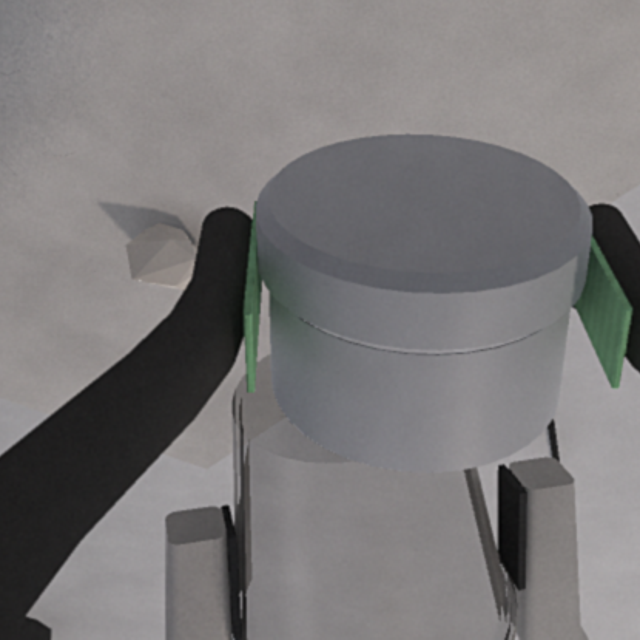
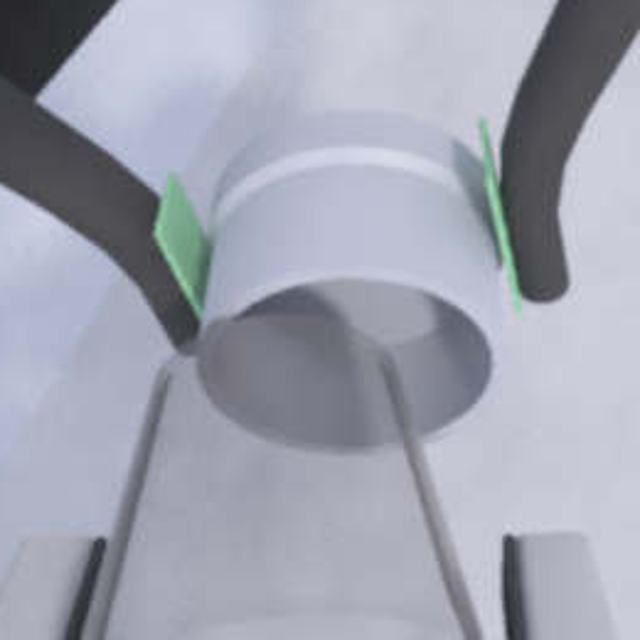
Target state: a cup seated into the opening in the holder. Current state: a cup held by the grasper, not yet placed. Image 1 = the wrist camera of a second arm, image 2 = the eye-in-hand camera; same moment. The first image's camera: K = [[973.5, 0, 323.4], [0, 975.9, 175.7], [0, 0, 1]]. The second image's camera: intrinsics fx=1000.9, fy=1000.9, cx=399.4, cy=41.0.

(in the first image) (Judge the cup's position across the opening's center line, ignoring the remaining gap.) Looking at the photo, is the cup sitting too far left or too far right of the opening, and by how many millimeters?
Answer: Too far left, 10.6 mm

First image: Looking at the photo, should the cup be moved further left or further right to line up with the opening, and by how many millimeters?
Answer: Further right, 10.6 mm

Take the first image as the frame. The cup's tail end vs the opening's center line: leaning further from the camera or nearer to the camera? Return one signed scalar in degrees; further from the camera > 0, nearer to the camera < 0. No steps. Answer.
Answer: -3

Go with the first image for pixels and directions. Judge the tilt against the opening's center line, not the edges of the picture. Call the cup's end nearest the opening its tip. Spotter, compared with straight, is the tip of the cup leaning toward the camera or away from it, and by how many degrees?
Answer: Away from the camera, 3°

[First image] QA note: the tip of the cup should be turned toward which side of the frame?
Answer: Right

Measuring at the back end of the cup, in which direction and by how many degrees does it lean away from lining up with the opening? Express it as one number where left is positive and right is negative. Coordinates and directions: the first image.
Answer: -7°
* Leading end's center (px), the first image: (343, 389)
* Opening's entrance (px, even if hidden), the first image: (413, 372)
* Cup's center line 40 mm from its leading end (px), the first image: (369, 589)
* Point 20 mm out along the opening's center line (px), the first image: (408, 475)
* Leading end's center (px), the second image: (277, 401)
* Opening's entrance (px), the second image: (353, 370)
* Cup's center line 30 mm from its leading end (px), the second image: (281, 623)
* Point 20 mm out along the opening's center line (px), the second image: (350, 510)
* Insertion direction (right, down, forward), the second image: [-0.02, -0.60, 0.80]
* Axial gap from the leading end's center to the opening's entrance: 3.2 mm
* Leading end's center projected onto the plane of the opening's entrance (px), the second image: (279, 381)
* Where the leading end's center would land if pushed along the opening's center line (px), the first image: (343, 372)
